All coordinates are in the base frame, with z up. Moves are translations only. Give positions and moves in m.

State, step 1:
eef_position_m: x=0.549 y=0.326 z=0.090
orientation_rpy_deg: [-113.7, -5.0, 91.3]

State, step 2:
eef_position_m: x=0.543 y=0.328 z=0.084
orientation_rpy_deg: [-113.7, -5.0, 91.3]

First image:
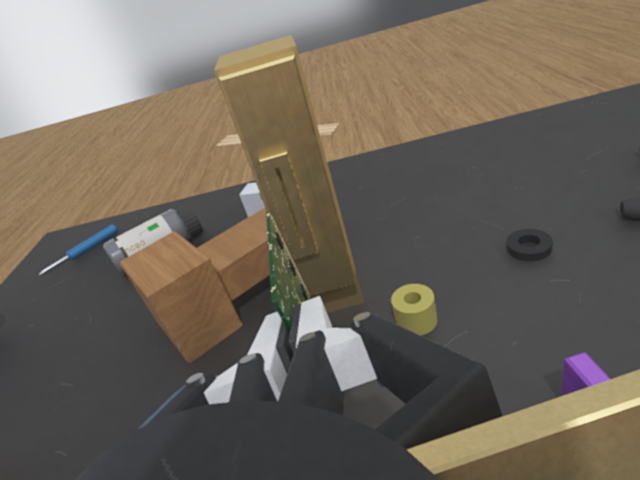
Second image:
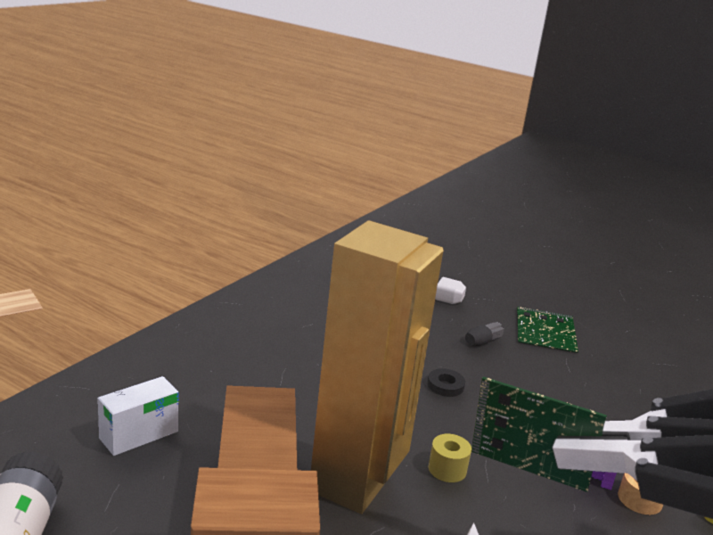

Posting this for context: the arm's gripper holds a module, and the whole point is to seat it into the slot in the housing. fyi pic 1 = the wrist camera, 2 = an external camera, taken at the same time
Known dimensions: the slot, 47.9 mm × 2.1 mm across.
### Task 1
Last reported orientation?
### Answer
[-113.7, -5.0, 91.3]

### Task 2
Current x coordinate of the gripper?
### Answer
0.543

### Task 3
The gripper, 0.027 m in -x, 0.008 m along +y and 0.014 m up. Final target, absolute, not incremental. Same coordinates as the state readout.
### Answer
x=0.516 y=0.336 z=0.098
